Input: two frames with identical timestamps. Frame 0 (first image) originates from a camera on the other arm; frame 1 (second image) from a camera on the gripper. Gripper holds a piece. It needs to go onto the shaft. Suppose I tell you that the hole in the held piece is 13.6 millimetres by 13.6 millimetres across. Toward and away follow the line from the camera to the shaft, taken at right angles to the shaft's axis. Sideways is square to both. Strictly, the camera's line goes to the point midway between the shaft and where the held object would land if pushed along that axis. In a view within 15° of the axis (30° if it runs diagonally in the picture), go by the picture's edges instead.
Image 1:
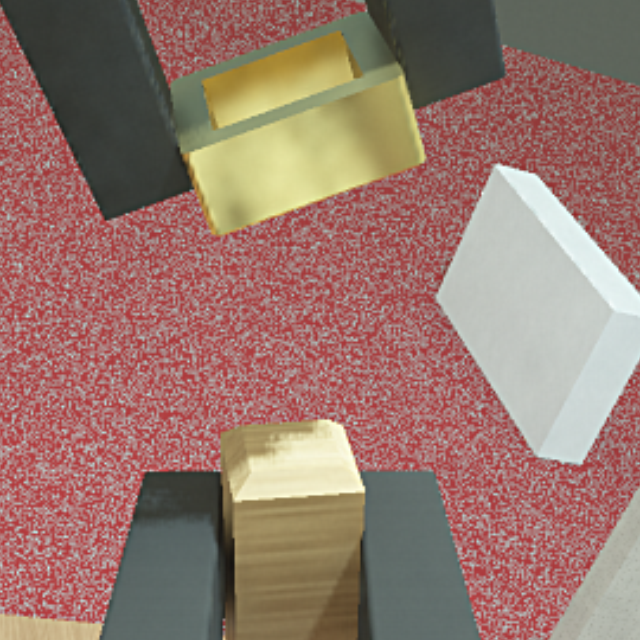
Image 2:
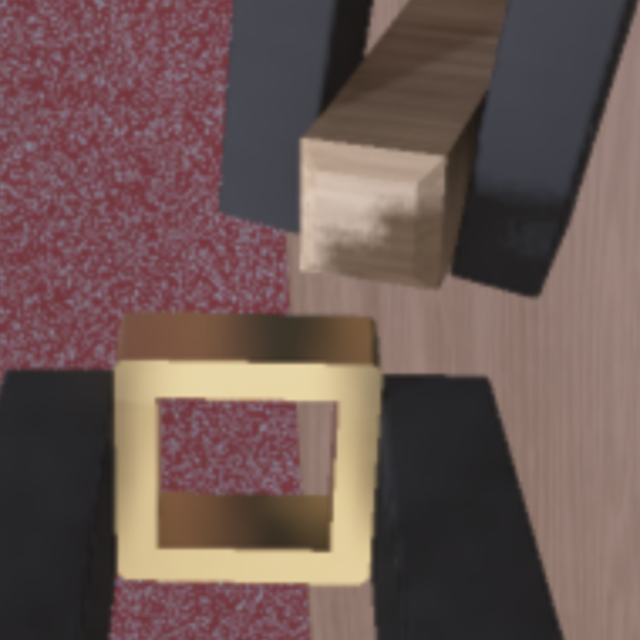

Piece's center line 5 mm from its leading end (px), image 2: (245, 455)
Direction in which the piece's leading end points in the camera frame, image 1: [0.30, 0.74, 0.59]
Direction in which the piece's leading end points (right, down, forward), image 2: [0.02, -0.55, 0.83]

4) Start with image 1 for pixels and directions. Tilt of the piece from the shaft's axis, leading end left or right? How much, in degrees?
Right, 18°

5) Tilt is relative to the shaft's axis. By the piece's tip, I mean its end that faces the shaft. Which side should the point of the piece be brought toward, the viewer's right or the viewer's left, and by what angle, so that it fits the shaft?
The viewer's left, 18°
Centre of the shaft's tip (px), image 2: (364, 224)

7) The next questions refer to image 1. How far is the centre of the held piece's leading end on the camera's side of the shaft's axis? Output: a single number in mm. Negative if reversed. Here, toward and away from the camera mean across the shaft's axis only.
-5.2

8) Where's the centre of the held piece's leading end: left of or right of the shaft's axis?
Right

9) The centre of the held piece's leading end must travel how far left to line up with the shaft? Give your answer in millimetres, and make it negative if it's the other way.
1.2
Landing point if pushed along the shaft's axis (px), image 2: (342, 271)
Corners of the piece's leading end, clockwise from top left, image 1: (198, 158), (388, 90), (428, 164), (212, 240)

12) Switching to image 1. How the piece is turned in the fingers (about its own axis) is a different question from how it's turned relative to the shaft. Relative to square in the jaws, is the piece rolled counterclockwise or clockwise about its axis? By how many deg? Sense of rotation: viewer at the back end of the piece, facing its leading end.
0°

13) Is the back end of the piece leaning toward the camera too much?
Yes

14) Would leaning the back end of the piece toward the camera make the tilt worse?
Yes
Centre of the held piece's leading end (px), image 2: (246, 422)
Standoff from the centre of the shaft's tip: 27.4 mm
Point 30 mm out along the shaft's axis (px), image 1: (292, 153)
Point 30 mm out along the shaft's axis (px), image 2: (259, 387)
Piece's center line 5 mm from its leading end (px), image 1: (289, 110)
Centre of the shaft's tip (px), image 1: (290, 444)
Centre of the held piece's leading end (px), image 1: (305, 161)
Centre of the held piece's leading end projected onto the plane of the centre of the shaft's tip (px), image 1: (302, 419)

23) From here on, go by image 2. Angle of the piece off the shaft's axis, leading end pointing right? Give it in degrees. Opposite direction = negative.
-16

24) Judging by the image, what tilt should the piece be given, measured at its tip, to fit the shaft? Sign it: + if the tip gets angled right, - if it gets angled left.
16°
